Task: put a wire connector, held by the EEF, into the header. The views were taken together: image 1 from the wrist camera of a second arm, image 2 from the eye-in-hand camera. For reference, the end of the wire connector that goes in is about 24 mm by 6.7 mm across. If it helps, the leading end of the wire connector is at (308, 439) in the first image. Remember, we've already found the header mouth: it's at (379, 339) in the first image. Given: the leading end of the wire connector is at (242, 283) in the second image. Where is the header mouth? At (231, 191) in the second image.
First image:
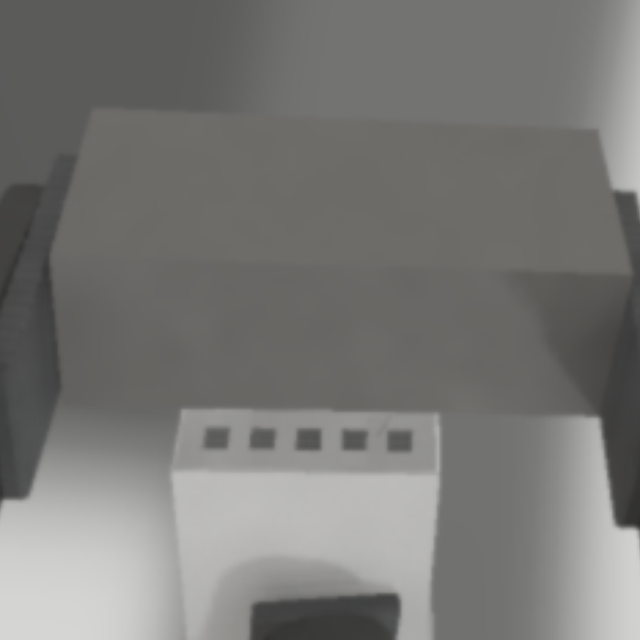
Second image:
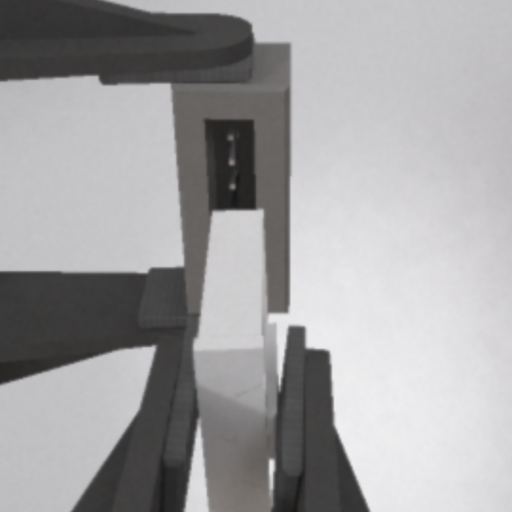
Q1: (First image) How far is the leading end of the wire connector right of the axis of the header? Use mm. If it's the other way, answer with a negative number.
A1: -5.5

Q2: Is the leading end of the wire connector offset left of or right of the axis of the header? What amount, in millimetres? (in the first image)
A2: Left, 5.5 mm

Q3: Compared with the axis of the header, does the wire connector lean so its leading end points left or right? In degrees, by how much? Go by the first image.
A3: Left, 2°

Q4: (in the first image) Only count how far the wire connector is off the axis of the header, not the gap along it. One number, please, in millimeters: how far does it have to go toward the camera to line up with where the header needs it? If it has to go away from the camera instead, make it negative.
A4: +2.0 mm

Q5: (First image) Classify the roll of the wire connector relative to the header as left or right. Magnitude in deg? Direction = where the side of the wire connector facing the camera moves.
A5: Left, 1°

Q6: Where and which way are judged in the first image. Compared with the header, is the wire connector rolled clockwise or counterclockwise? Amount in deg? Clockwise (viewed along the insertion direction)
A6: Counterclockwise, 1°

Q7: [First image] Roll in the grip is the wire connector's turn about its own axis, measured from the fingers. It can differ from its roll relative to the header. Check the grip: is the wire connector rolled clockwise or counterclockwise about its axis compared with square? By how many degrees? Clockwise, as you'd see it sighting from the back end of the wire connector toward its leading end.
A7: Counterclockwise, 7°

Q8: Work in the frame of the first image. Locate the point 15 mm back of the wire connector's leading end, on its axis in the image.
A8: (308, 536)

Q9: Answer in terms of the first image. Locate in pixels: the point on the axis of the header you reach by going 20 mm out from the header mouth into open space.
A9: (364, 491)

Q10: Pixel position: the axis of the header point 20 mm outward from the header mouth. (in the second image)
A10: (222, 270)

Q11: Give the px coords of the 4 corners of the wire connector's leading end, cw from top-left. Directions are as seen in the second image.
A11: (212, 210), (263, 208), (269, 350), (223, 351)

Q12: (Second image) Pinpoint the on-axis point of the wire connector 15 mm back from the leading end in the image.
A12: (238, 353)

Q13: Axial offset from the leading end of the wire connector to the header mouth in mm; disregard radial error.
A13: 15.7 mm

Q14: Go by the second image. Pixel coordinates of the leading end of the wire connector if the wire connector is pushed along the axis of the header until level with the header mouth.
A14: (247, 221)

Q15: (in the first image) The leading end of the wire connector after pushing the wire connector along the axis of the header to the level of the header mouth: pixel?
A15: (315, 317)
